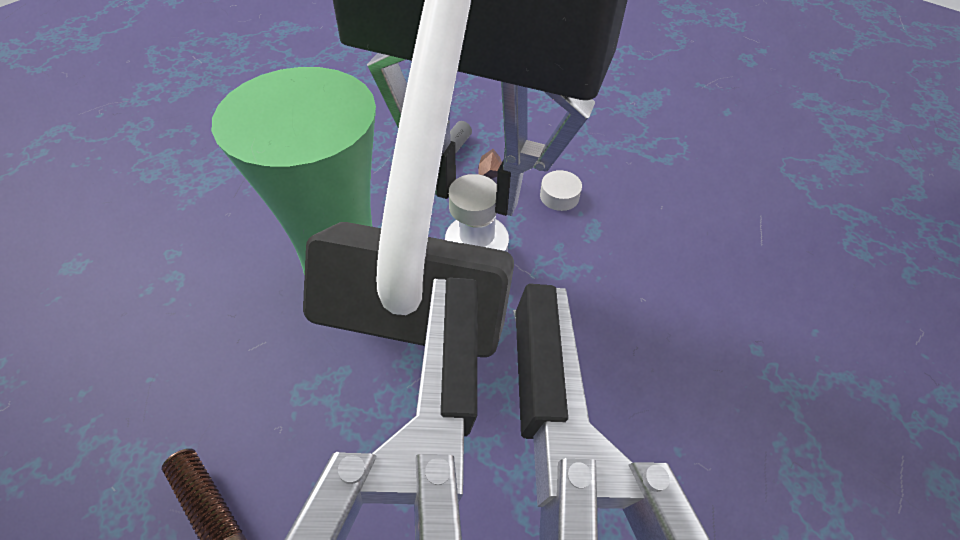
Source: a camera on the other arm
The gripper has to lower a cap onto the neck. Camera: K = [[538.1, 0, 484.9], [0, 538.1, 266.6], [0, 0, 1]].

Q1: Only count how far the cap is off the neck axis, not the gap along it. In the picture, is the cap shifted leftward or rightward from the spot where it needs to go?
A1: It's shifted leftward.

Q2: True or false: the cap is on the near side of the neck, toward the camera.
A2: True

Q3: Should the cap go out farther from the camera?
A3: Yes
